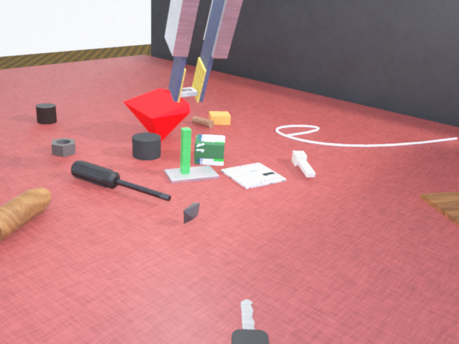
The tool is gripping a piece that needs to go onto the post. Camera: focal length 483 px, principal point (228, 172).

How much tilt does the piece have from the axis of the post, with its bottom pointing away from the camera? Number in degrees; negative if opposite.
1

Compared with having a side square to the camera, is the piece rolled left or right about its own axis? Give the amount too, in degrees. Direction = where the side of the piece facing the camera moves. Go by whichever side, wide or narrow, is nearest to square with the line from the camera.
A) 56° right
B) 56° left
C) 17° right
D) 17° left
C
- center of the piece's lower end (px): (186, 94)
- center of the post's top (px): (186, 128)
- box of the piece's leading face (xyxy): [174, 91, 197, 97]
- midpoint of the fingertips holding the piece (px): (185, 95)
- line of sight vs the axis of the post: 72°
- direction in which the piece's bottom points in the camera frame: [-0.01, 0.91, 0.41]
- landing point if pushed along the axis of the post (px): (184, 132)
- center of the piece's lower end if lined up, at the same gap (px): (187, 91)
